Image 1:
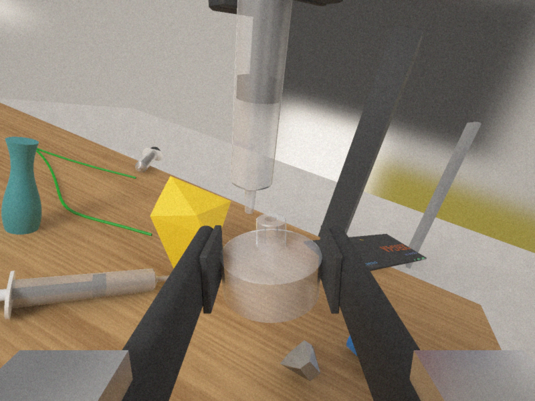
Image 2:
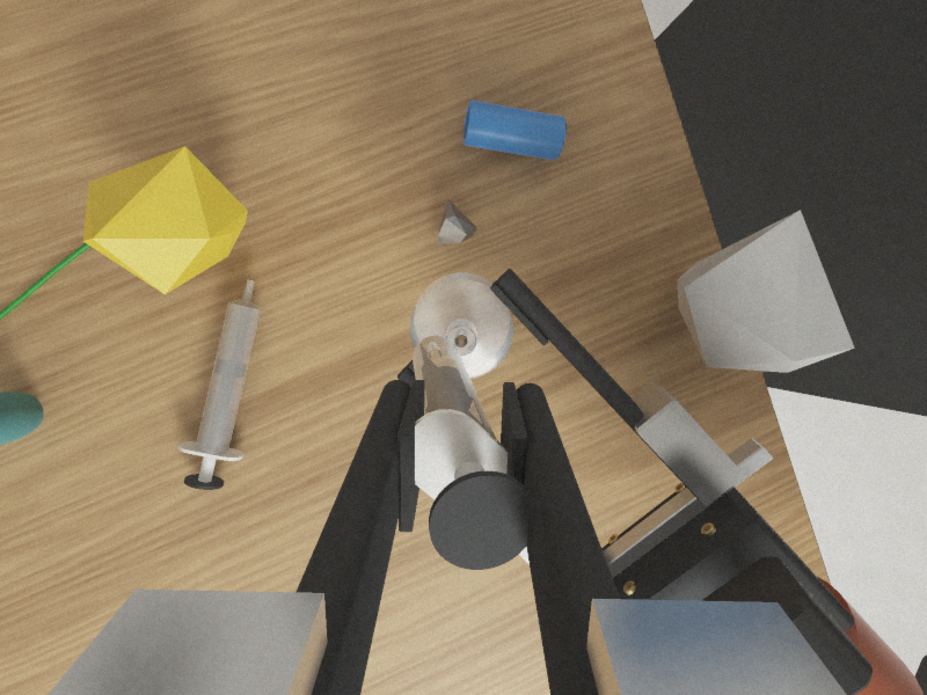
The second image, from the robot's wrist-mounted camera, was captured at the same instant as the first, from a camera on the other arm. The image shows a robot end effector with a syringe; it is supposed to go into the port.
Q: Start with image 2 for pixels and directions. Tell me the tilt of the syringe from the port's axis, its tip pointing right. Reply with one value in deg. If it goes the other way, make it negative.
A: -8
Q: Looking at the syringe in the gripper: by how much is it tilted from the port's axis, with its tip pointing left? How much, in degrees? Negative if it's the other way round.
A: 8
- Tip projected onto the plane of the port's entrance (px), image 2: (432, 346)
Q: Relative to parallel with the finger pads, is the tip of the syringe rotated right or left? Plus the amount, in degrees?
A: Left, 8°
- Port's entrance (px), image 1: (271, 218)
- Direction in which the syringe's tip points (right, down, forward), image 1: [-0.10, 0.87, 0.48]
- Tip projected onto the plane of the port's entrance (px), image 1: (249, 212)
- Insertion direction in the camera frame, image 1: [0.00, 0.92, 0.39]
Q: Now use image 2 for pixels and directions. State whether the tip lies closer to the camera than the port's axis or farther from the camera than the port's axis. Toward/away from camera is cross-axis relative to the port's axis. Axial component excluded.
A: Farther
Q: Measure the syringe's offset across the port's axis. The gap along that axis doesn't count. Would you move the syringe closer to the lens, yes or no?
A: Yes
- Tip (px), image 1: (249, 211)
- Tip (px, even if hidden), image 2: (432, 346)
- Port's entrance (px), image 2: (461, 341)
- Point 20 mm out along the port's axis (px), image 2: (460, 359)
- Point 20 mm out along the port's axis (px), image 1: (271, 162)
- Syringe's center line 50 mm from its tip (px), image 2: (449, 405)
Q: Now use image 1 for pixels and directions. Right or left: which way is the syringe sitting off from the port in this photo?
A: left
